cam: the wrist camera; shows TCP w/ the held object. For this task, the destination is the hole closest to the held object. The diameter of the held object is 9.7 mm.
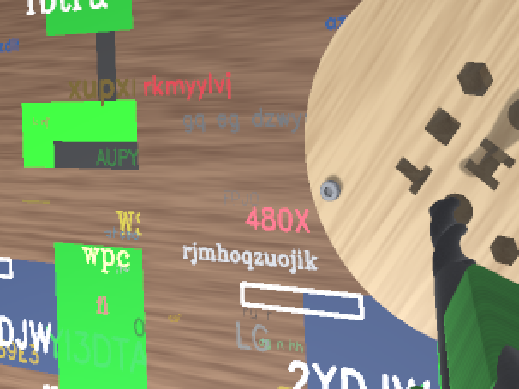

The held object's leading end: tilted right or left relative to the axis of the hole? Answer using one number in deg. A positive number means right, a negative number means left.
-21.2

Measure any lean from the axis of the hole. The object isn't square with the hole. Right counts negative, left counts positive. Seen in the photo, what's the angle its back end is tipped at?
-21.2°

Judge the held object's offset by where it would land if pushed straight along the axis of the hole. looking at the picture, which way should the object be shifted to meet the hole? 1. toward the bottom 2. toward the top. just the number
1

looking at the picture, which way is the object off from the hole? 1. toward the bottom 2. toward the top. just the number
2

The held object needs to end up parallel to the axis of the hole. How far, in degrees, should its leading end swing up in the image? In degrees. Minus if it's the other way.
0.0

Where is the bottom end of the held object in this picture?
(444, 206)

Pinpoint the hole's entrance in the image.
(456, 210)

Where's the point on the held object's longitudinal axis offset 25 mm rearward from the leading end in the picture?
(449, 234)

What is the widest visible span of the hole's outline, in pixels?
35

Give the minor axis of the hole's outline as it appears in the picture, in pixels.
31

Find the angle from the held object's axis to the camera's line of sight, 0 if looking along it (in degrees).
15.8

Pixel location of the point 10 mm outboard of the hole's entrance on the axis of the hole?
(446, 219)

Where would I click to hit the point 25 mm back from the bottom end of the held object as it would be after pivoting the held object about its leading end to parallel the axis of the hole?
(413, 231)

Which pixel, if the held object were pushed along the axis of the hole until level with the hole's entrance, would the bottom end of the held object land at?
(453, 198)
